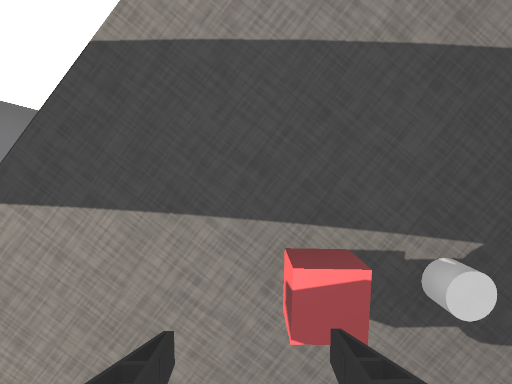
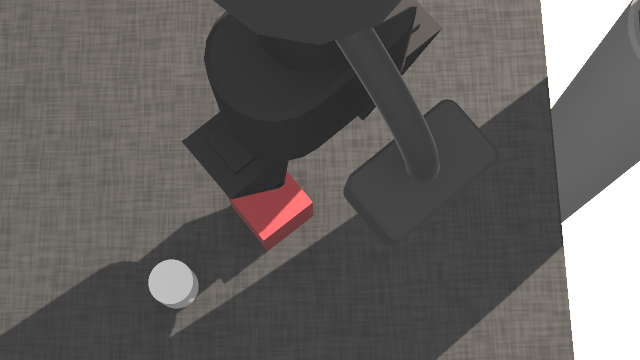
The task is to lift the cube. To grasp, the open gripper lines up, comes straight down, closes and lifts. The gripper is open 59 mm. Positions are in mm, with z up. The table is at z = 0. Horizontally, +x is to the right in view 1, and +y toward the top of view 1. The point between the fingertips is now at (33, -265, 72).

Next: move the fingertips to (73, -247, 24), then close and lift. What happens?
It's held firmly, and lifts cleanly.
